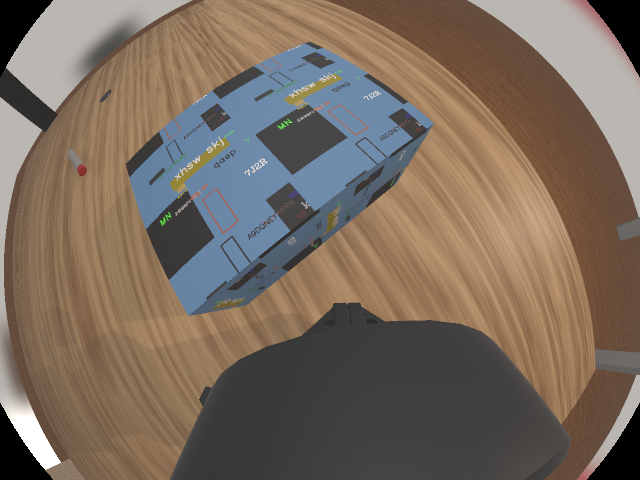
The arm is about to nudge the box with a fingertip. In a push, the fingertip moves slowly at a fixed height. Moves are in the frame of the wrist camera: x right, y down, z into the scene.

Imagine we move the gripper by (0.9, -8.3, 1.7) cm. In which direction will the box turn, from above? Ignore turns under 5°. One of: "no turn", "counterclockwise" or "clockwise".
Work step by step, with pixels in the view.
The push goes from (346, 313) to (358, 152).
In the view, it goes mostly up.
The center of mass is at (271, 165). Projected to the push's height, it's at (277, 177).
The push's line passes right of the center of mass.
Pushing up, right of the center of mass, turns it counterclockwise.
Answer: counterclockwise

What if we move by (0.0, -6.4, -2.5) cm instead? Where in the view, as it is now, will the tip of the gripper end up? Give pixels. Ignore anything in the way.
(354, 154)
